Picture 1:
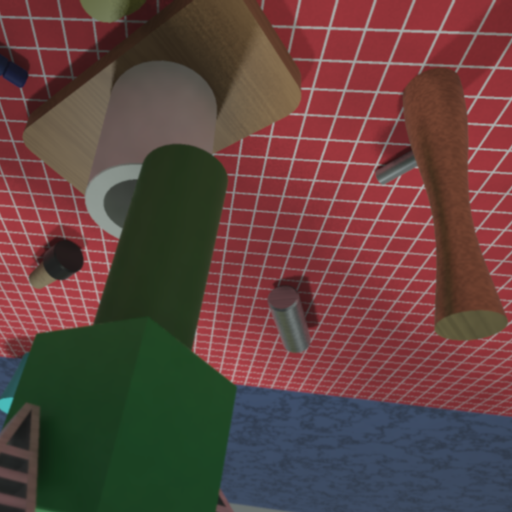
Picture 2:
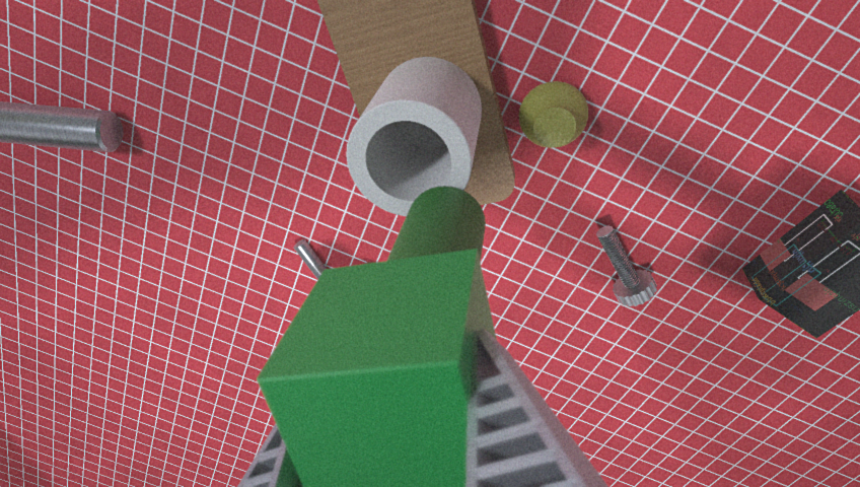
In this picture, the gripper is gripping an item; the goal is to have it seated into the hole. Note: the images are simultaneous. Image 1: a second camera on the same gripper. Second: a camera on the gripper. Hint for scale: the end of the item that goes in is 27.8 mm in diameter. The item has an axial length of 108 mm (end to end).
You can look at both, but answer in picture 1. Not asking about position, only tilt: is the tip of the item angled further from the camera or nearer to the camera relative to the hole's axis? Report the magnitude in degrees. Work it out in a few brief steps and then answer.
Tip at [185, 172]
50 mm back along its center line: [149, 309]
If it were straight, that would be at [165, 307]
The difference has a component of 4.9 px further from the camera
At about 1.8 px/mm, that's 4.9 / 1.8 = 2.7 mm
Its back end leans asin(2.7 / 50) = 3° that way, so its tip points nearer to the camera
Answer: 3° nearer
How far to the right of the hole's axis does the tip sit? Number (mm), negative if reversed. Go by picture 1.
11.6
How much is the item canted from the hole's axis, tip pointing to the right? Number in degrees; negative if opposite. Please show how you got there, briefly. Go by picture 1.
Tip at [185, 172]
50 mm back along its center line: [149, 309]
If it were straight, that would be at [165, 307]
The difference has a component of 15.5 px to the left
At about 3.62 px/mm, that's 15.5 / 3.62 = 4.3 mm
Its back end leans asin(4.3 / 50) = 5° that way, so its tip points to the right
Answer: 5
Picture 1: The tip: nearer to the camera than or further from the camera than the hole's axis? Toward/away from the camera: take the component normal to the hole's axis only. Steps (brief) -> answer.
Picture 1: tip at [185, 172], hole at [144, 209]
Picture 2: tip at [446, 220], hole at [408, 162]
Let g be the gap along the axis, d the offset away from picture 1's camera, and s the offset to the right in picture 1
s ≈ 11.6 mm
In picture 1 it looks -13.7 mm out along the axis: 0.77 g + 0.64 d - 0.03 s = -13.7
In picture 2 it looks 20.5 mm across the axis (right is positive): -0.99 d - 0.14 s = 20.5
Solving: g = 1.2 mm, d = -22.3 mm
Answer: Nearer
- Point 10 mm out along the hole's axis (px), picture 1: [140, 231]
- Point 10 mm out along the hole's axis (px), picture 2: [402, 175]
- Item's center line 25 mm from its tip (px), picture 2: [437, 252]
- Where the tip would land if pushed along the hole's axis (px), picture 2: [447, 218]
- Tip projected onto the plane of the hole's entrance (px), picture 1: [186, 169]
